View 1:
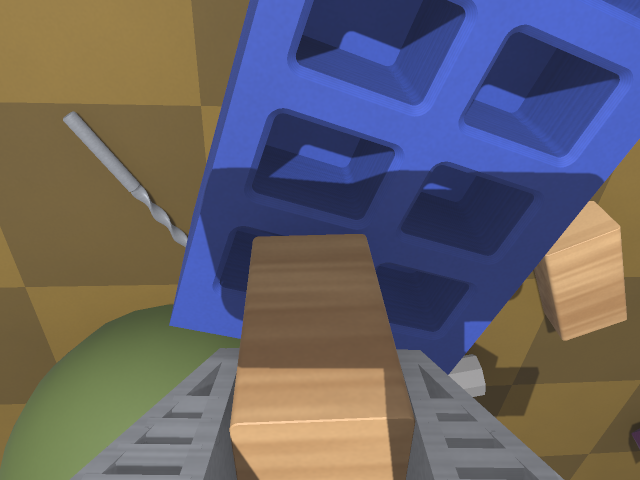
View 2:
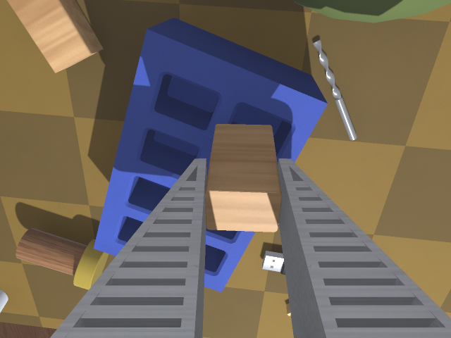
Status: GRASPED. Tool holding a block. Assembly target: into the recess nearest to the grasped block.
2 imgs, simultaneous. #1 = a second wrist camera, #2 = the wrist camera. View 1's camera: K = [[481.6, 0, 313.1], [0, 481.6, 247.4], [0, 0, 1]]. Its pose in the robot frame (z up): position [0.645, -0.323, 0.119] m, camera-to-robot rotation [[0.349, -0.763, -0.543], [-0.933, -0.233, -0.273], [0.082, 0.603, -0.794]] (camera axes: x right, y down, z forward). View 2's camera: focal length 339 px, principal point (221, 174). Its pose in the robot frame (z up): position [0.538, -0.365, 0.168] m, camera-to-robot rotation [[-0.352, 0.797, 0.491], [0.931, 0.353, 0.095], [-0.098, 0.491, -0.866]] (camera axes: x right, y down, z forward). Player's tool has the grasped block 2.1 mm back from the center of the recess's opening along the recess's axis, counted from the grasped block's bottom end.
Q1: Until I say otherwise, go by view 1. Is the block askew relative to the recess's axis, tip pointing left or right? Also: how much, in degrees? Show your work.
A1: Tip at (310, 268)
30 mm back along its center line: (317, 386)
If it were straight, that would be at (325, 397)
The difference has a component of 7.3 px left
At about 6.89 px/mm, that's 7.3 / 6.89 = 1.1 mm
Its back end leans asin(1.1 / 30) = 2° that way, so its tip points right
Answer: 2° right
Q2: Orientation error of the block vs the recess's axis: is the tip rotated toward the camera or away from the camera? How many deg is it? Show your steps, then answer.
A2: If it were straight, the block would be seen about 40° from end-on
It's seen about 34° from end-on
Its back end leans 40 - 34 = 6° toward the camera, so its tip points away from the camera
Answer: 6° away
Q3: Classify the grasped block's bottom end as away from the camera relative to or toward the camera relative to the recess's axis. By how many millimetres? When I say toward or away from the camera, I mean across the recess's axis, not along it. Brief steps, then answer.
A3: View 1: tip at (310, 268), recess at (281, 274)
View 2: tip at (243, 141), recess at (258, 133)
Let g be the gap along the axis, d the offset away from view 1's camera, and s the offset to the right in view 1
s ≈ 5.9 mm
In view 1 it looks -0.9 mm out along the axis: 0.65 g + 0.76 d - 0.04 s = -0.9
In view 2 it looks 3.3 mm out along the axis: 0.38 g - 0.92 d - 0.01 s = 3.3
Solving: g = 2.2 mm, d = -2.7 mm
Answer: 2.7 mm toward
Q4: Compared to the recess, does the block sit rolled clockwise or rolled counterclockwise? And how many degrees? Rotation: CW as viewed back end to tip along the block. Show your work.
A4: Across its tip, its midline runs from (255, 269) to (364, 266)
Matched to the recess, that would run from (257, 253) to (360, 282)
So it's rolled about 21° counterclockwise
Answer: 21° counterclockwise
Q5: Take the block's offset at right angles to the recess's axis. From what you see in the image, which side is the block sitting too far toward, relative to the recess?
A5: The right
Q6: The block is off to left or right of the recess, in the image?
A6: Right
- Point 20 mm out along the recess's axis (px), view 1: (284, 350)
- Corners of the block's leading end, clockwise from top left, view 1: (252, 236), (367, 233), (363, 296), (257, 300)
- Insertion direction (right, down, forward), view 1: [-0.08, -0.60, 0.79]
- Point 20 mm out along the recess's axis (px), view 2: (258, 155)
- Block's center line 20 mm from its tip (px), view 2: (242, 170)
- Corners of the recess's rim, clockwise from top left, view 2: (239, 104), (293, 126), (275, 159), (224, 140)
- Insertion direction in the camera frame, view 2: [0.10, -0.49, 0.87]
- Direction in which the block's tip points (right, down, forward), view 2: [0.06, -0.57, 0.82]
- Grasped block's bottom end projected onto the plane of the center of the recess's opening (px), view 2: (243, 139)
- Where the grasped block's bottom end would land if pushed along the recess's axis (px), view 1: (309, 261)
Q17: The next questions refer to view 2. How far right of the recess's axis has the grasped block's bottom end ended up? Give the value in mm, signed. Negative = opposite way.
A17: -5.7
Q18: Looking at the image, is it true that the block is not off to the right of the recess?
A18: Yes
